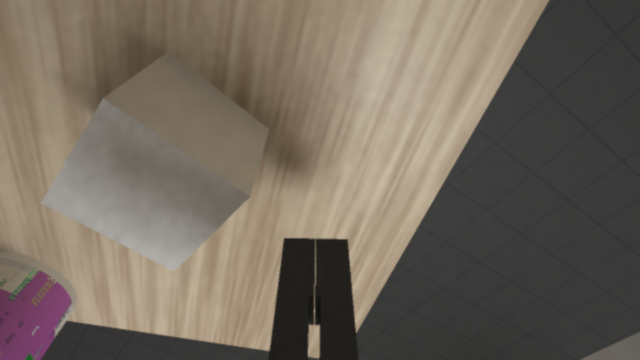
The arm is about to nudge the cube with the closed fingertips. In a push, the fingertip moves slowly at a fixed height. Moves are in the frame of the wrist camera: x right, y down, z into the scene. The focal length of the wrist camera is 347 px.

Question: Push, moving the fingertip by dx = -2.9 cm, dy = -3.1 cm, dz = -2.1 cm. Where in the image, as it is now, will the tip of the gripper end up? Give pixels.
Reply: (226, 171)

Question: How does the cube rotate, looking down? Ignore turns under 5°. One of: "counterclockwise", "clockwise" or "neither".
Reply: counterclockwise
